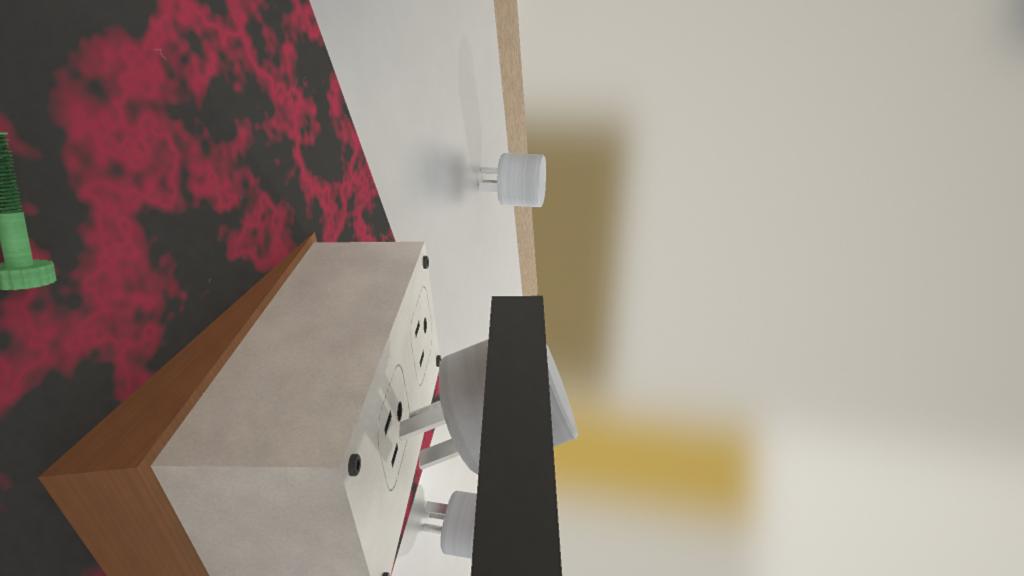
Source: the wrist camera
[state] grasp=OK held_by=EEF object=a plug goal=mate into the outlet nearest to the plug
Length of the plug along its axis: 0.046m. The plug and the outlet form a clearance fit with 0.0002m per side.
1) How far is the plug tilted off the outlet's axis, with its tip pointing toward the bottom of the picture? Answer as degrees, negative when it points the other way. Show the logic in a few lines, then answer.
Tip at [410, 433]
30 mm back along its center line: [504, 397]
If it were straight, that would be at [512, 434]
The difference has a component of 36.8 px toward the top of the picture
At about 3.5 px/mm, that's 36.8 / 3.5 = 10.5 mm
Its rear end leans asin(10.5 / 30) = 20° that way, so its tip points toward the bottom of the picture
Final answer: 20

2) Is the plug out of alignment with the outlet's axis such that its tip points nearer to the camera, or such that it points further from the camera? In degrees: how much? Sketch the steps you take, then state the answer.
If it were straight, the plug would be seen about 77° from end-on
It's seen about 71° from end-on
Its rear end leans 77 - 71 = 6° nearer to the camera, so its tip points further from the camera
Final answer: further, 6°

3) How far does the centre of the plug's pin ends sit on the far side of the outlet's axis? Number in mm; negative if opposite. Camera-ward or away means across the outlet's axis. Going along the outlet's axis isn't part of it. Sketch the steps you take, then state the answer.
Tip at [410, 433], outlet at [395, 425]
Gap along the axis ≈ 3.3 mm
Pushed straight in, it lands at [399, 433]
Its miss has a component of 4.6 px further from the camera
Scale that way ≈ 0.86 px/mm
Offset = 4.6 / 0.86 = 5.3 mm
Final answer: 5.3

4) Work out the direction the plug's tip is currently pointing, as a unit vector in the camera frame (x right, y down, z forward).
[-0.92, 0.37, 0.08]

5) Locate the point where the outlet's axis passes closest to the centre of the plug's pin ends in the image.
[406, 425]
